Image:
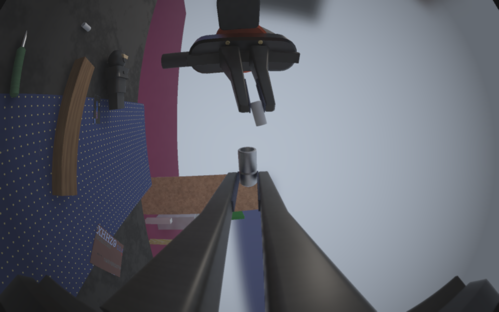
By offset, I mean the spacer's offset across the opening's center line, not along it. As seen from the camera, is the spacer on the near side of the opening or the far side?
far

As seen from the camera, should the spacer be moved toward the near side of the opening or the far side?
near

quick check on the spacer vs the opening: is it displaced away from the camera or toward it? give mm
away from the camera, 5 mm

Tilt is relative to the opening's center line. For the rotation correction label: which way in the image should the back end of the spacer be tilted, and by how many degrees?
Right, 14°

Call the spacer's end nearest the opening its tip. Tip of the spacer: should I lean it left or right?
Left.

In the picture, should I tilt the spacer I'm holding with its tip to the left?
Yes

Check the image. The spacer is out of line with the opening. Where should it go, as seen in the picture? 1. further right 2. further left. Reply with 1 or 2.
2

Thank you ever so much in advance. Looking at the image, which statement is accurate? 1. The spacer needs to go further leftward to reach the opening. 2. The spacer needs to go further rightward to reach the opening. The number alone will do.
1

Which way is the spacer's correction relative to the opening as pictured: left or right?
Left
